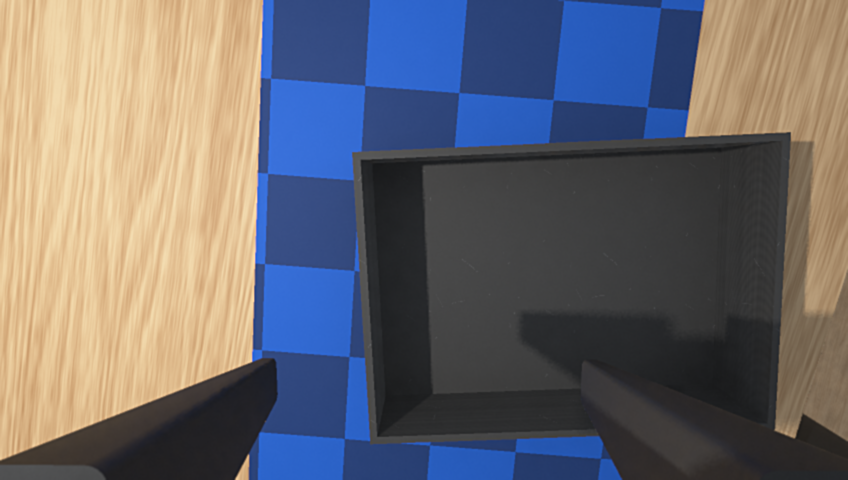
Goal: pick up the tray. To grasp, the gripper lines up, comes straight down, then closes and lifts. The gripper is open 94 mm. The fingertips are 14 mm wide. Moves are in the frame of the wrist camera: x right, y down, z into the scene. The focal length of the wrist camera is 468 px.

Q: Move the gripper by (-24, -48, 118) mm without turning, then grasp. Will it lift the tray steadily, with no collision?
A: Yes
